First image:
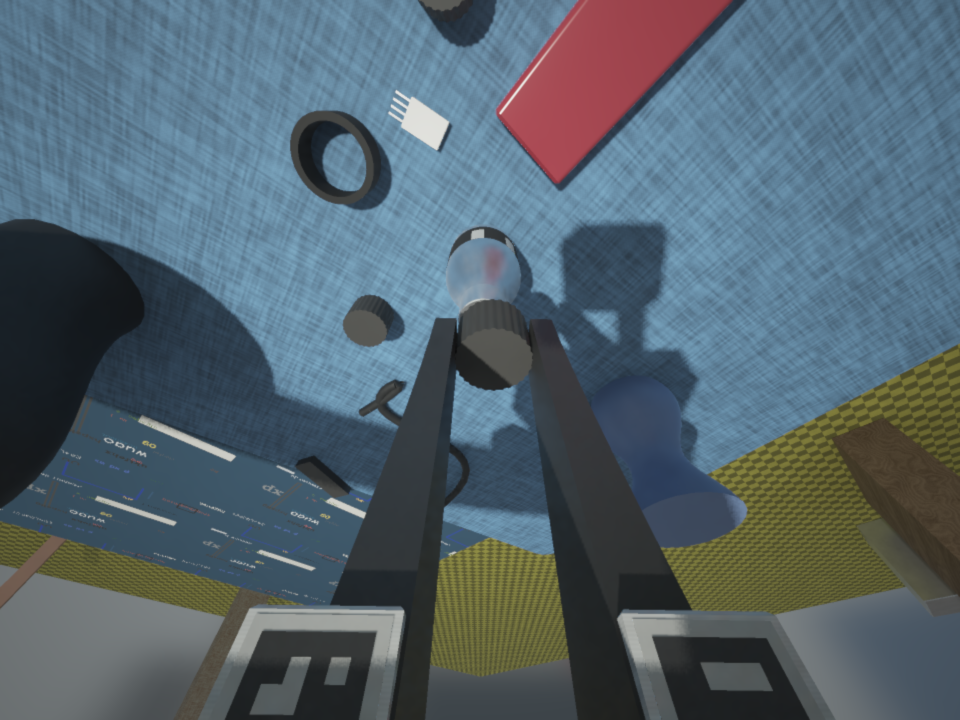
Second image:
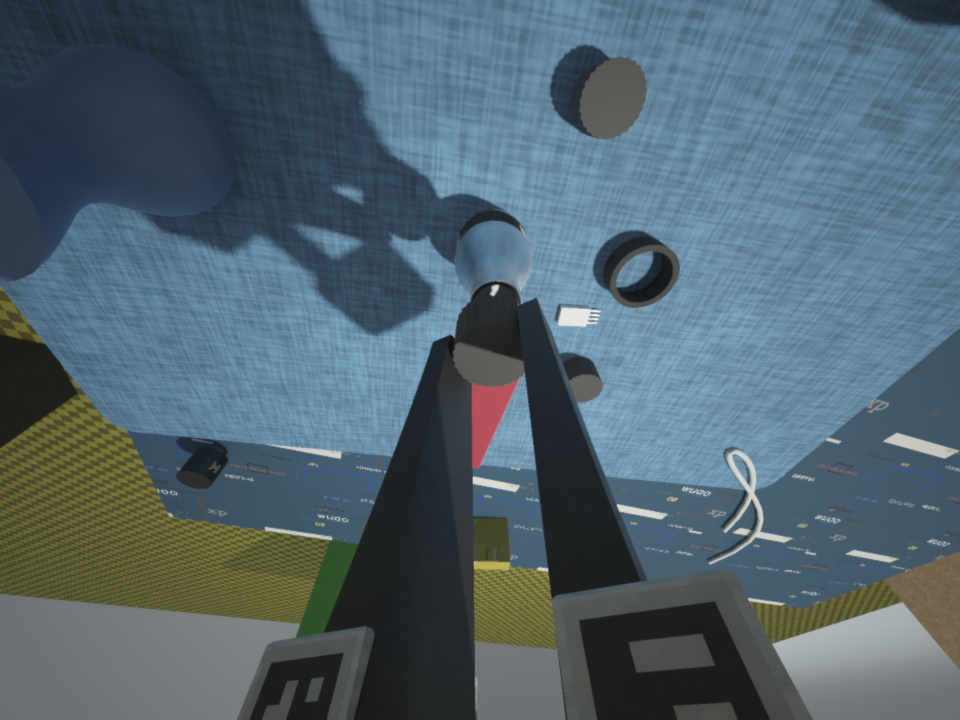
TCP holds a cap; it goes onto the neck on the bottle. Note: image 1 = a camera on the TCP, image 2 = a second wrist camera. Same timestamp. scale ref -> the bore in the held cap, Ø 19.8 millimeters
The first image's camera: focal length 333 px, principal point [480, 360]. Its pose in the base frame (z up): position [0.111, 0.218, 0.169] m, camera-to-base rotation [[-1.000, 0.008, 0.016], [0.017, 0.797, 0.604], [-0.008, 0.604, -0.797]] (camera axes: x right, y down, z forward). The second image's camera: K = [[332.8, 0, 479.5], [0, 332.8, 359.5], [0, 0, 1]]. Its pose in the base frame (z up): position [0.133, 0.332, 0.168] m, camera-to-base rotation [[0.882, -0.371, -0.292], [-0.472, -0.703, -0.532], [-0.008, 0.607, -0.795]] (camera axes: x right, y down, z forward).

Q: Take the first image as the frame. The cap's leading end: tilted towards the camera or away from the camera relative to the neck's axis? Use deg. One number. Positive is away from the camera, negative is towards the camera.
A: 0
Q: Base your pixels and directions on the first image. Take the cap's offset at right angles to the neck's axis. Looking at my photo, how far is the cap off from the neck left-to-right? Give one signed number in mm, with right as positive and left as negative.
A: +3.1 mm
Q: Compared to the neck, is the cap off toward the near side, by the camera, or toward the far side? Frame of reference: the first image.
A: Toward the near side, 2.1 mm.
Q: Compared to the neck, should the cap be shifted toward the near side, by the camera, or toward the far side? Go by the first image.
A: Toward the far side, 2.1 mm.
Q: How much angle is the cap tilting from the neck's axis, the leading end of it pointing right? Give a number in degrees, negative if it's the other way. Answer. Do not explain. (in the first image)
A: 0
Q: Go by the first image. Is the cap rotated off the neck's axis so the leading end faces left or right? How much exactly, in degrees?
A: 0°
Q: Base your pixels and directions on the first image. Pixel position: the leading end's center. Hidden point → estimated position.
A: [492, 330]
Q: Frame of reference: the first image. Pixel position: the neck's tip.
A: [483, 322]
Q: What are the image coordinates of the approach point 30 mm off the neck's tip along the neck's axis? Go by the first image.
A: [483, 374]
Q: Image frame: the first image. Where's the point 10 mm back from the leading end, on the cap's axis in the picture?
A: [493, 346]
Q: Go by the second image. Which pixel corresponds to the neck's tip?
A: [495, 304]
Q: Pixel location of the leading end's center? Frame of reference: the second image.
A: [491, 326]
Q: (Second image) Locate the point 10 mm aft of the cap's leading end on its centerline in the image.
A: [491, 343]
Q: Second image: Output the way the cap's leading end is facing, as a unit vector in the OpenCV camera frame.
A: [0.01, -0.61, 0.79]
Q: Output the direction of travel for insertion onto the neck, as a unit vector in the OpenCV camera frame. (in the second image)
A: [0.01, -0.61, 0.79]
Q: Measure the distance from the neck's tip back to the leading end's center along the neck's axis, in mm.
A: 9.0
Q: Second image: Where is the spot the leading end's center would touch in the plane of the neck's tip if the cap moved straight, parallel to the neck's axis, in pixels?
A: [490, 313]
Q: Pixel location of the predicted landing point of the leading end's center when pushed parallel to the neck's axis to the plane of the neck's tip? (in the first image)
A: [491, 316]
